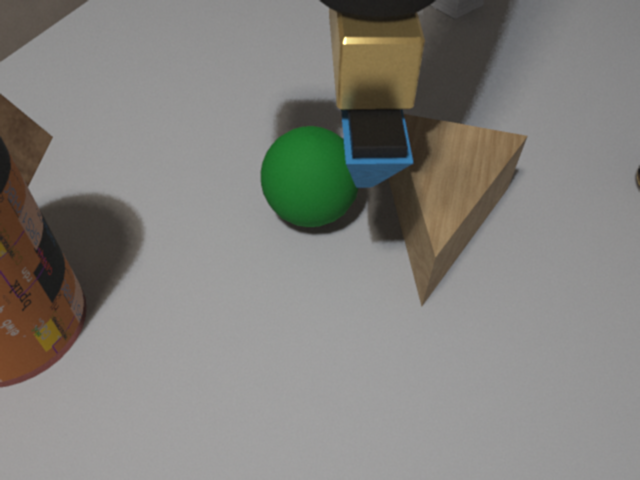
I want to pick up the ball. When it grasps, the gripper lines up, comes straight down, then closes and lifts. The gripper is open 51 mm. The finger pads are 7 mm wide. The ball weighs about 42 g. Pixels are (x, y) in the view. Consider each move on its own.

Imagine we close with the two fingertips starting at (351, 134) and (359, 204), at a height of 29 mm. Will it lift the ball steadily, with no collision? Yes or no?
No

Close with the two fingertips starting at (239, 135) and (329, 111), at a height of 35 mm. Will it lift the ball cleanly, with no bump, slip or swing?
No.

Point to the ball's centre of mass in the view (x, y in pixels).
(310, 177)
